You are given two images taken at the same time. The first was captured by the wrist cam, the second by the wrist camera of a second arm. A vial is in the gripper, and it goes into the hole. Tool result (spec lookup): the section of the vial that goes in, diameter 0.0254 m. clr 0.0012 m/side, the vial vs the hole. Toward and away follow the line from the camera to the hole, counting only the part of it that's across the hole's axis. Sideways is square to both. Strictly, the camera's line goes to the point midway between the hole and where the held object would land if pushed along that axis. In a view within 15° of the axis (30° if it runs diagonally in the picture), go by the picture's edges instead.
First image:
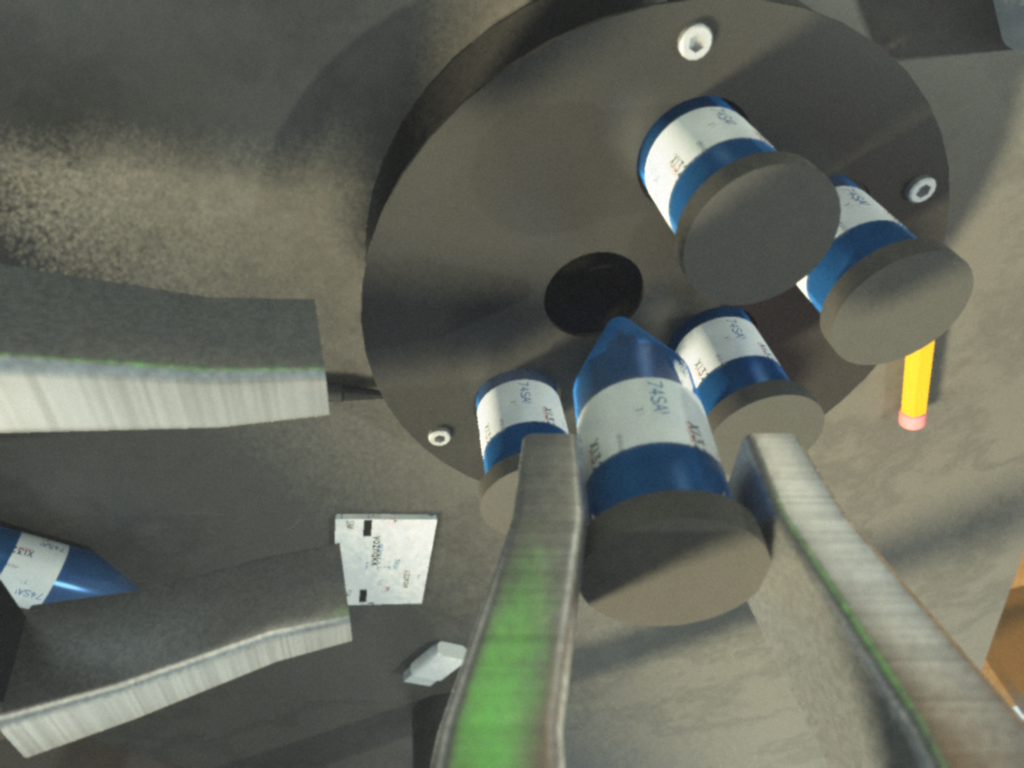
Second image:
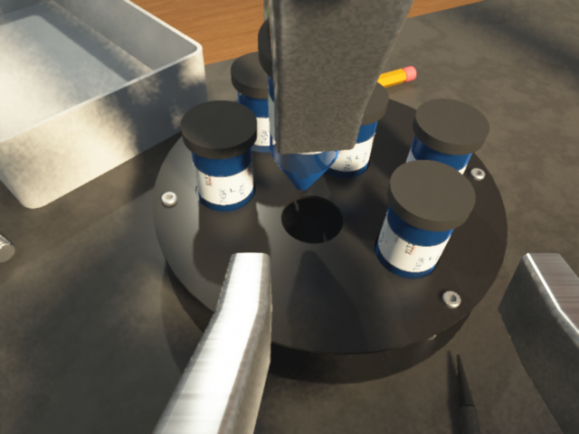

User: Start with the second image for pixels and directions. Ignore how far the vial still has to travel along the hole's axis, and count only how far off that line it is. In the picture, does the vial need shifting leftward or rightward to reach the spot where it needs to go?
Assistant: It needs shifting rightward.
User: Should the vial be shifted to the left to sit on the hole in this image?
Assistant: No
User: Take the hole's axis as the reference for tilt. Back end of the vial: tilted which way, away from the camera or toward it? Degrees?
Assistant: Toward the camera, 7.7°
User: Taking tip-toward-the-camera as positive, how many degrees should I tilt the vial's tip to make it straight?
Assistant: 7.7 degrees
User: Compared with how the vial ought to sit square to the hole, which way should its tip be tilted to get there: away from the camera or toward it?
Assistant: Toward it
